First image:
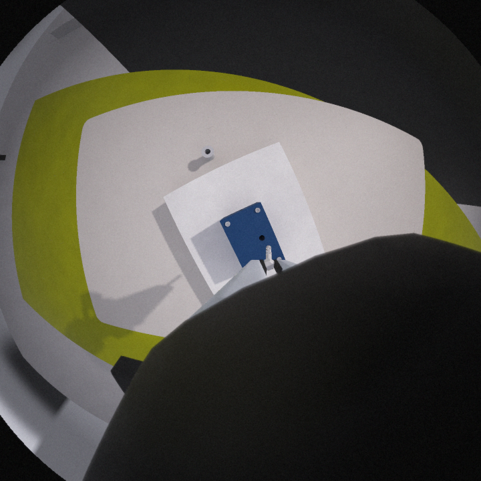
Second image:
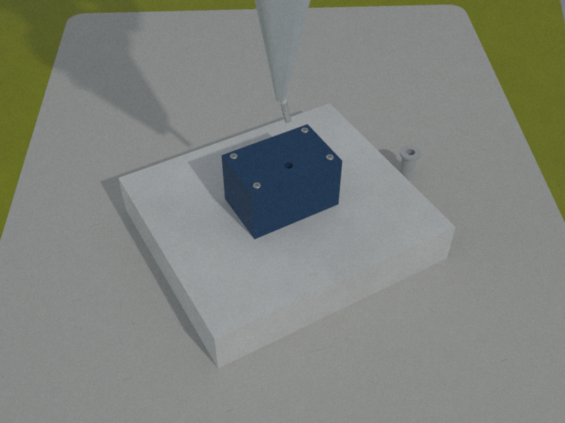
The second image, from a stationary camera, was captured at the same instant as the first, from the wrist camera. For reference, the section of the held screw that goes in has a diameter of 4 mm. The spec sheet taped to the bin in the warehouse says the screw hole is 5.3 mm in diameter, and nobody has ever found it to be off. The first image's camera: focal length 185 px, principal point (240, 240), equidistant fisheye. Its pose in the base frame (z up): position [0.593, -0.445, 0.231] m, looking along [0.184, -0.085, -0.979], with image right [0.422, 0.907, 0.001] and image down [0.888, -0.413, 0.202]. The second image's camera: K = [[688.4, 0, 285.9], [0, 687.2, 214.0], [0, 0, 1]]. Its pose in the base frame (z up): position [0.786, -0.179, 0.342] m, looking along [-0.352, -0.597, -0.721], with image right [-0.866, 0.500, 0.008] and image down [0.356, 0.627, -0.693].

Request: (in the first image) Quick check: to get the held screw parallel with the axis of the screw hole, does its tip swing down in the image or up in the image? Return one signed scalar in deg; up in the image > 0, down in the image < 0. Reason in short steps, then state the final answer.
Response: Tip at (268, 247)
20 mm back along its center line: (268, 261)
If it were straight, that would be at (273, 255)
The difference has a component of 6.1 px down in the image
At about 1.52 px/mm, that's 6.1 / 1.52 = 4.0 mm
Its back end leans asin(4.0 / 20) = 12° that way, so its tip points up in the image
So: -12
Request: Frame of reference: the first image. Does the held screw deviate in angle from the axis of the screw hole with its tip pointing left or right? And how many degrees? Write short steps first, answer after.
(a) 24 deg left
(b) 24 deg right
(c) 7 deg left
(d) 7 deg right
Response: Tip at (268, 247)
20 mm back along its center line: (268, 261)
If it were straight, that would be at (273, 255)
The difference has a component of 3.9 px left
At about 1.56 px/mm, that's 3.9 / 1.56 = 2.5 mm
Its back end leans asin(2.5 / 20) = 7° that way, so its tip points right
So: d
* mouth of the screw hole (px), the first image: (261, 238)
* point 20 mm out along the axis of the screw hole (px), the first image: (264, 242)
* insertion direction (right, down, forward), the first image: [0.00, -0.20, 0.98]
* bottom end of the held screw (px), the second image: (288, 121)
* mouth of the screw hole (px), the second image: (288, 165)
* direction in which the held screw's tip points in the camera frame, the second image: [0.20, 0.75, 0.63]
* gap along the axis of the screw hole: 33.8 mm
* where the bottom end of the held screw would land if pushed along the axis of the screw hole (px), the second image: (287, 166)
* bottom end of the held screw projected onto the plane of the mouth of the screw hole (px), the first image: (262, 238)
